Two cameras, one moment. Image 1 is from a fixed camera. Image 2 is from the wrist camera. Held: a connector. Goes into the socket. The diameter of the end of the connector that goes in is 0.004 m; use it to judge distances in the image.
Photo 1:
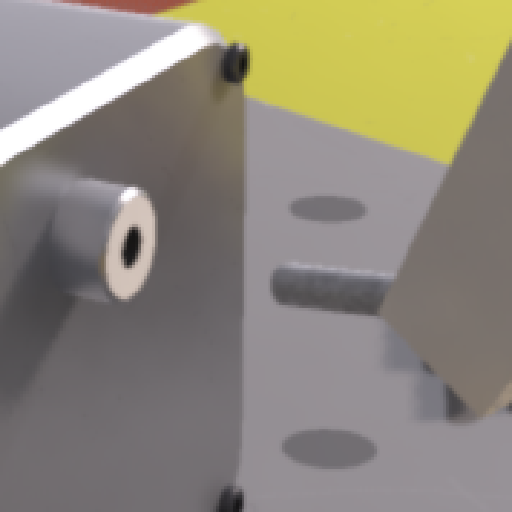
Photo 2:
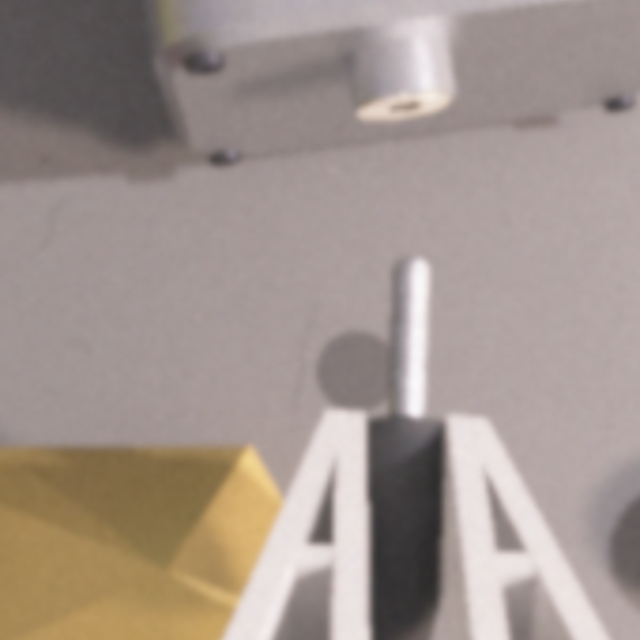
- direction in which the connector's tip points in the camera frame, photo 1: [-0.70, -0.03, 0.71]
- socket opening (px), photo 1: [131, 247]
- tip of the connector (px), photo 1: [279, 283]
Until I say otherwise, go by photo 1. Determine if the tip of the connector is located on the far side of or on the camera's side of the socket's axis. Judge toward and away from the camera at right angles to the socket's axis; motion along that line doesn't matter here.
camera's side
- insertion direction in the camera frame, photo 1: [-0.84, -0.13, 0.53]
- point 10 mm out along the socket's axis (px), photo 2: [417, 197]
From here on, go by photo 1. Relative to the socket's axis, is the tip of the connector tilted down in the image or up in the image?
down
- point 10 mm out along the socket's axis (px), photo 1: [223, 265]
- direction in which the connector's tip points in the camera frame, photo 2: [0.04, -0.99, 0.16]
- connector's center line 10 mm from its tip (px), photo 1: [366, 293]
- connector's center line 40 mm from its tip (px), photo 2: [397, 629]
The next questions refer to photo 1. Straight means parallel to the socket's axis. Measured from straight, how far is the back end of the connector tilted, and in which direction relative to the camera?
14°, toward the camera
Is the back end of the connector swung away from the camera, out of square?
No
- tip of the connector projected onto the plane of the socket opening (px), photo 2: [388, 109]
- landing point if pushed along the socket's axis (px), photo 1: [122, 251]
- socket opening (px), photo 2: [403, 107]
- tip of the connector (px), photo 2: [411, 260]
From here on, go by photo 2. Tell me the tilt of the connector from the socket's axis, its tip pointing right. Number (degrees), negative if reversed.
10
